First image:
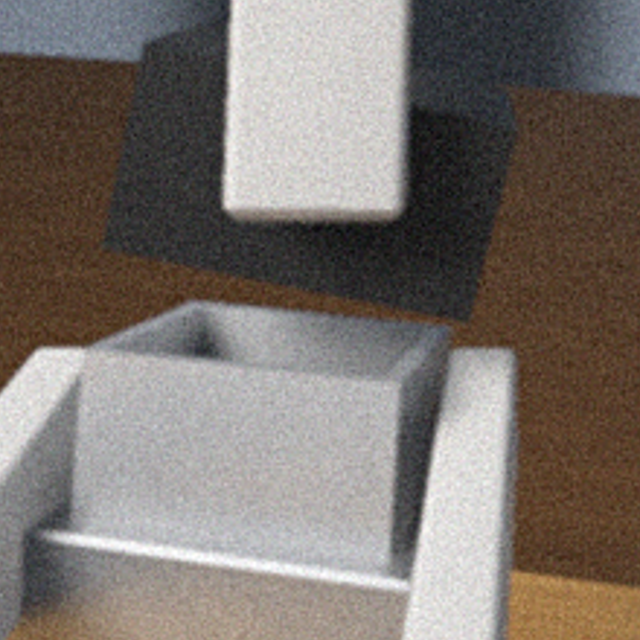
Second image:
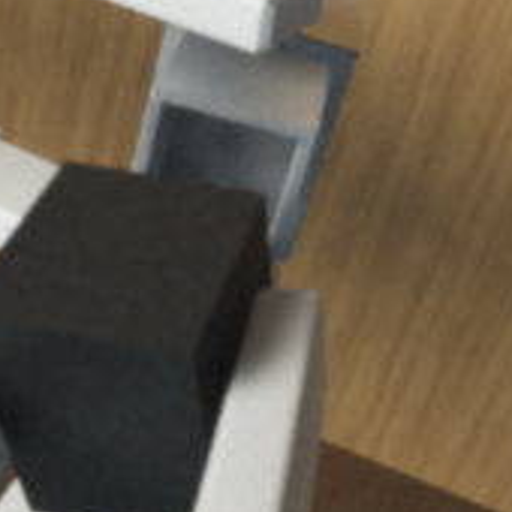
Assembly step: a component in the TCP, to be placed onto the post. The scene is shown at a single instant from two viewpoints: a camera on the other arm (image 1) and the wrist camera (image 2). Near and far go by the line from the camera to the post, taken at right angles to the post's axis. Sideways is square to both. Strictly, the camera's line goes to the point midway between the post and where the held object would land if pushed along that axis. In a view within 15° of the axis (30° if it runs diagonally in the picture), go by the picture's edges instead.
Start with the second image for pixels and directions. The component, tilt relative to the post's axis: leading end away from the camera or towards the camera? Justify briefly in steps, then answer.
Leading end at (182, 281)
20 mm back along its center line: (121, 402)
If it were straight, that would be at (143, 387)
The difference has a component of 24.1 px away from the camera
At about 5.54 px/mm, that's 24.1 / 5.54 = 4.4 mm
Its back end leans asin(4.4 / 20) = 13° that way, so its leading end points towards the camera
Final answer: Towards

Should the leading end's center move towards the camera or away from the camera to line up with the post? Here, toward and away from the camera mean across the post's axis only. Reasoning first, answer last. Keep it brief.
The second image: leading end at (182, 281), post at (208, 212)
The first image: leading end at (310, 247), post at (283, 337)
Let g be the gap along the axis, d the offset away from the second image's camera, and s the offset to the right in the second image
s ≈ 0.0 mm
In the second image it looks 10.6 mm out along the axis: 0.63 g + 0.77 d = 10.6
In the first image it looks 11.9 mm out along the axis: 0.96 g - 0.13 d + 0.25 s = 11.9
Solving: g = 12.8 mm, d = 3.3 mm
Final answer: Towards

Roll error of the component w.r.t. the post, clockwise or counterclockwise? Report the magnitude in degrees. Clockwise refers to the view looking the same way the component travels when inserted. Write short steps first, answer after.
Across its leading end, its midline runs from (92, 265) to (274, 297)
Matched to the post, that would run from (91, 250) to (272, 312)
So it's rolled about 15° counterclockwise
Final answer: 15° counterclockwise

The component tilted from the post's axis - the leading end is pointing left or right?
Right

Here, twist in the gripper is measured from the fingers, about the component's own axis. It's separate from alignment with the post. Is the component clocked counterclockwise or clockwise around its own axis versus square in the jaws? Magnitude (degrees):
2° clockwise
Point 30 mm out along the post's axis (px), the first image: (297, 122)
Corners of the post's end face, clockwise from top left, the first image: (83, 349), (193, 301), (452, 327), (399, 383)
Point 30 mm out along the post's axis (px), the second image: (156, 353)
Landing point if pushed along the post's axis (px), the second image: (202, 227)
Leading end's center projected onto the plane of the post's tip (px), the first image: (304, 340)

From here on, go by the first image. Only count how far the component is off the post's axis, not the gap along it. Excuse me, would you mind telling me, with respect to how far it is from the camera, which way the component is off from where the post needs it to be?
Too near the camera

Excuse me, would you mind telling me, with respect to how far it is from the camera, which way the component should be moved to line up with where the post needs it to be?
Farther from the camera
